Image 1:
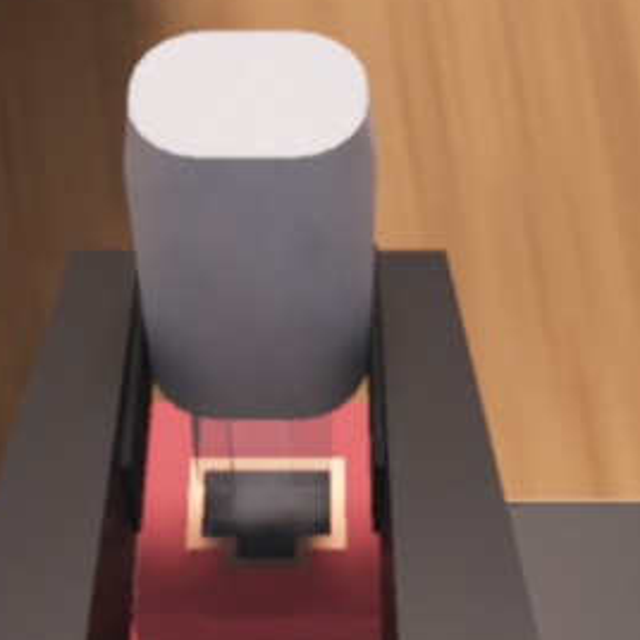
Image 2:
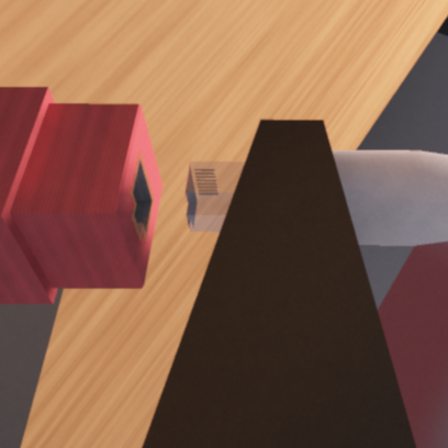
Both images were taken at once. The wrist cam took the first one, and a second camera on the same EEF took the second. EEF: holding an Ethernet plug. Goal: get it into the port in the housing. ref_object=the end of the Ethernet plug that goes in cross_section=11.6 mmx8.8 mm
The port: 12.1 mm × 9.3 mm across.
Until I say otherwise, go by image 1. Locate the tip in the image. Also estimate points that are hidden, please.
[264, 453]
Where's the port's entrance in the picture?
[266, 502]
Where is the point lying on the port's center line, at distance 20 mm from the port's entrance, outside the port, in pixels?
[259, 380]
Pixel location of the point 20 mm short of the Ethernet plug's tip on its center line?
[258, 319]
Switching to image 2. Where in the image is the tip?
[191, 197]
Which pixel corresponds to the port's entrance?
[142, 196]
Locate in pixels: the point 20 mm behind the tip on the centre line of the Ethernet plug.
[306, 197]
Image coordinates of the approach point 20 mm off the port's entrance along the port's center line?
[257, 197]
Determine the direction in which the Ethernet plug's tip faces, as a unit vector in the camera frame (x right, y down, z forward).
[-1.00, -0.01, -0.01]
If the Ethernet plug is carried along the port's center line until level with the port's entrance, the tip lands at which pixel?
[142, 197]
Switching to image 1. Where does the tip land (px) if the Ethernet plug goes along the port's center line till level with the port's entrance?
[267, 502]
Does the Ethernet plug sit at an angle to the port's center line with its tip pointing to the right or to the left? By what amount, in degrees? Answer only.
0°
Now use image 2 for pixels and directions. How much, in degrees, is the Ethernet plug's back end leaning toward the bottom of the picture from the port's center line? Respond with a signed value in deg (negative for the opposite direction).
0
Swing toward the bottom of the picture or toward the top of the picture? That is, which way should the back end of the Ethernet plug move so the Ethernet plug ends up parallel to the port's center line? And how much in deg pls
0°
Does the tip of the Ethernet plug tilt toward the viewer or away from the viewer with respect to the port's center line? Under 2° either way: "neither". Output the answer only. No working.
neither
